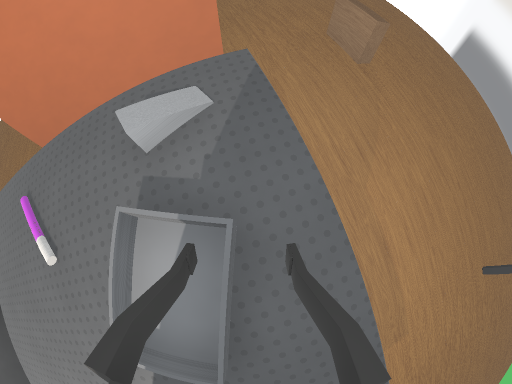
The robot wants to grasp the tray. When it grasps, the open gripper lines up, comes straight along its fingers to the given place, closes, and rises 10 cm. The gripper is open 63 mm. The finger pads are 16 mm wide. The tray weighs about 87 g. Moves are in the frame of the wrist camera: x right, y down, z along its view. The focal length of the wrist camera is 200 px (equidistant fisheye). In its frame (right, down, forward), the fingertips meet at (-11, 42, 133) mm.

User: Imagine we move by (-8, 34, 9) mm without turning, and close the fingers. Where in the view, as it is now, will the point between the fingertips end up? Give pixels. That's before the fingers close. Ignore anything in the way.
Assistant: (231, 290)

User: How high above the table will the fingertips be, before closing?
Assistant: 12 mm

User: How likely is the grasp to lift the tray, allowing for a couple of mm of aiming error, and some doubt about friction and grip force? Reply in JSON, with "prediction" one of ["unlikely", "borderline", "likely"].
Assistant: {"prediction": "likely"}
